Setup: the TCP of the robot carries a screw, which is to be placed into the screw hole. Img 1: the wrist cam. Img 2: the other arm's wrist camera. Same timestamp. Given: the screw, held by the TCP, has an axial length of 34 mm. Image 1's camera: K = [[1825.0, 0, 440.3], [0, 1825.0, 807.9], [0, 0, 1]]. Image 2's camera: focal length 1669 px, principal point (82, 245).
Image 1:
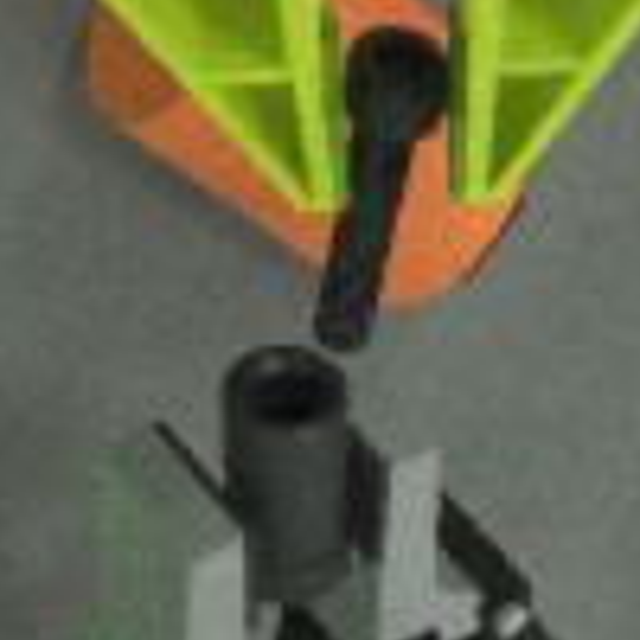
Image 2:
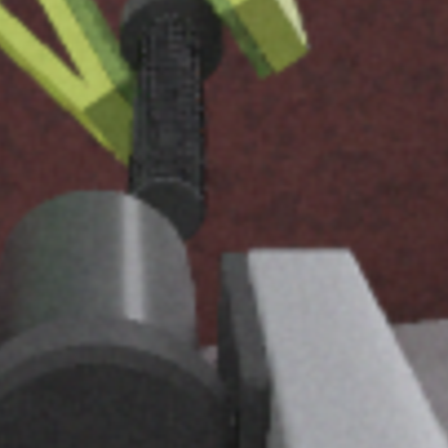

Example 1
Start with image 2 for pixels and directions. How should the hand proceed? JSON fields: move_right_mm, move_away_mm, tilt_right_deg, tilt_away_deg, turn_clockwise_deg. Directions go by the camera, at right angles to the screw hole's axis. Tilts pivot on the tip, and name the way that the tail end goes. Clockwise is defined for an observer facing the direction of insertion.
{"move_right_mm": -5.4, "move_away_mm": 1.6, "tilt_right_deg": -4, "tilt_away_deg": 7, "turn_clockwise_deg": 0}
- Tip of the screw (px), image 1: (340, 334)
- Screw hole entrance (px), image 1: (285, 388)
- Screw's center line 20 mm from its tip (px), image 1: (373, 185)
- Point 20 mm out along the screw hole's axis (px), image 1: (288, 235)
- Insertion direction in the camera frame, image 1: [-0.08, 0.54, 0.84]
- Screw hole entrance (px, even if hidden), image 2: (93, 276)
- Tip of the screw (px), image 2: (165, 213)
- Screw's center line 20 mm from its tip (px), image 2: (169, 92)
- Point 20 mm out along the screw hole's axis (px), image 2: (92, 169)
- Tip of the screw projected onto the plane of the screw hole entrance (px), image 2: (169, 250)
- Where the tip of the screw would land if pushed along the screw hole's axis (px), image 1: (338, 381)
